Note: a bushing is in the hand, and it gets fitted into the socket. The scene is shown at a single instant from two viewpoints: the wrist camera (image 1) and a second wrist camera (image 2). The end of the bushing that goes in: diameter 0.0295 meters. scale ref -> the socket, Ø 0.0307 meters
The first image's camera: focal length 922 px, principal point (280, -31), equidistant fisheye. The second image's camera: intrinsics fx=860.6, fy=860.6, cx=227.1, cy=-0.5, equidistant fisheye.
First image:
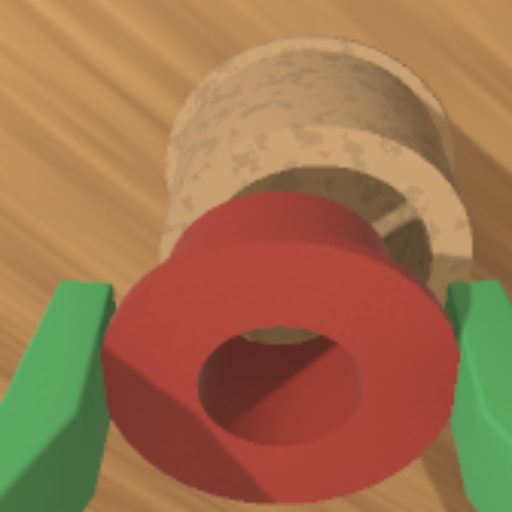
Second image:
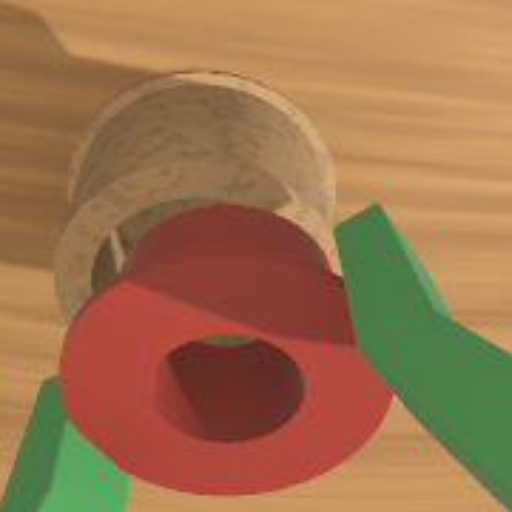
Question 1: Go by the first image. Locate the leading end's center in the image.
(280, 290)

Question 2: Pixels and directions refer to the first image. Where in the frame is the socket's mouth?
(316, 266)

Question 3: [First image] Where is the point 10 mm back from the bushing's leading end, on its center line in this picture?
(280, 339)

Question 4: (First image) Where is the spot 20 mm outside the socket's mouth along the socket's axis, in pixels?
(322, 363)

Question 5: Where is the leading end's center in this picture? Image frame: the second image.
(226, 296)

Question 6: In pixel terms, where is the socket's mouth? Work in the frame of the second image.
(198, 288)

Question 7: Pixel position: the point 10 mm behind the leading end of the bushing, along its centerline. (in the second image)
(226, 343)

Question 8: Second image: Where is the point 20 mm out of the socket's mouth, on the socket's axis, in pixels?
(194, 383)

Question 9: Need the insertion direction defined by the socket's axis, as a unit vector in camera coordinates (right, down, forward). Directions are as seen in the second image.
[-0.01, -0.30, 0.95]

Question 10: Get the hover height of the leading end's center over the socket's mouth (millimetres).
5

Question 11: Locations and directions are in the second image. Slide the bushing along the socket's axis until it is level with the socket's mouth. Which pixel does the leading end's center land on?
(225, 273)

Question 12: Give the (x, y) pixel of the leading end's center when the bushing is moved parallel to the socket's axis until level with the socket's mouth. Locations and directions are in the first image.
(280, 266)

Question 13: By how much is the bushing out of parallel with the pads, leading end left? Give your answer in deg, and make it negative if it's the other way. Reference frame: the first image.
0

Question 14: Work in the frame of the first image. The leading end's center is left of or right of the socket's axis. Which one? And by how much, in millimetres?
5 mm left

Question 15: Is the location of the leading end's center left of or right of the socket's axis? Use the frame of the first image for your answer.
Left
